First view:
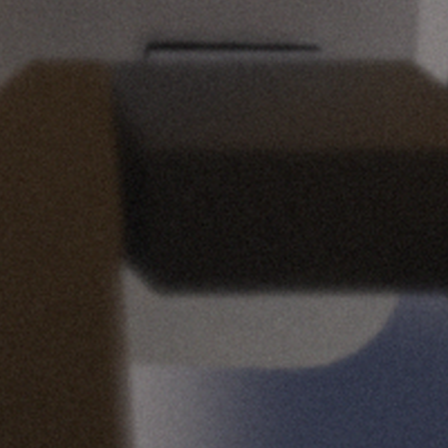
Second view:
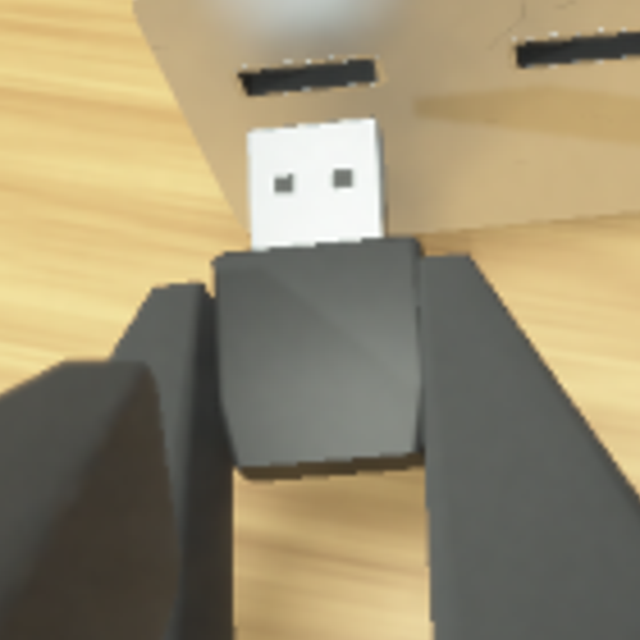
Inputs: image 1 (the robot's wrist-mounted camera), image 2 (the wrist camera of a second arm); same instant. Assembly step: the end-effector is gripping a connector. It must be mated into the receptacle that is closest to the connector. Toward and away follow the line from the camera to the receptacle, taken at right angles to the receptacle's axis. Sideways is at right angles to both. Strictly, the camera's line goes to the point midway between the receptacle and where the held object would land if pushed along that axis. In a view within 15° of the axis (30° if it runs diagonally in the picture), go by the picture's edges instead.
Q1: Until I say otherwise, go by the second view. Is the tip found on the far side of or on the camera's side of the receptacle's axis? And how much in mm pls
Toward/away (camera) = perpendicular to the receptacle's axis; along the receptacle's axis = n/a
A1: far side, 1 mm
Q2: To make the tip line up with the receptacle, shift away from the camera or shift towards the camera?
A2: towards
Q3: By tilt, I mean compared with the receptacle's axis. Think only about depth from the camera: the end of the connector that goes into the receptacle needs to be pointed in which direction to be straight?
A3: Away from the camera
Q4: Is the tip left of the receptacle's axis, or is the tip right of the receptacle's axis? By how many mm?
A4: 0 mm
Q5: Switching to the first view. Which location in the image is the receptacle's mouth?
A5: [232, 77]
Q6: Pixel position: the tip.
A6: [236, 83]
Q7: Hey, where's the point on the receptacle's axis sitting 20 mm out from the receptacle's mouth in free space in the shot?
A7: [271, 167]
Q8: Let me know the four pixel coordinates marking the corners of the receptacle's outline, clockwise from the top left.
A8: [145, 40], [322, 44], [319, 114], [143, 110]
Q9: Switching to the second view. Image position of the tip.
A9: [315, 132]
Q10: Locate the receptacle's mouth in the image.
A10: [308, 77]
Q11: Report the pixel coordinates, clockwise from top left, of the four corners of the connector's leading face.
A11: [246, 129], [376, 116], [383, 134], [256, 147]
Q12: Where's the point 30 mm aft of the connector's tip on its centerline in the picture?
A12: [331, 454]
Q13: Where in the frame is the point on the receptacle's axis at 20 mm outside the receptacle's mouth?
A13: [317, 279]
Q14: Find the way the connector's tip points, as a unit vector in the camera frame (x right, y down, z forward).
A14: [-0.09, -0.93, 0.34]
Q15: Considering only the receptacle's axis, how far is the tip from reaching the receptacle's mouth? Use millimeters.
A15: 5 mm
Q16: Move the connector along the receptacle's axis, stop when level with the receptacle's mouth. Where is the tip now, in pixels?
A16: [313, 81]
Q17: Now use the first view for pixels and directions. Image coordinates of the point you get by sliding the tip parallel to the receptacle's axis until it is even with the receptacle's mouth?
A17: [228, 64]
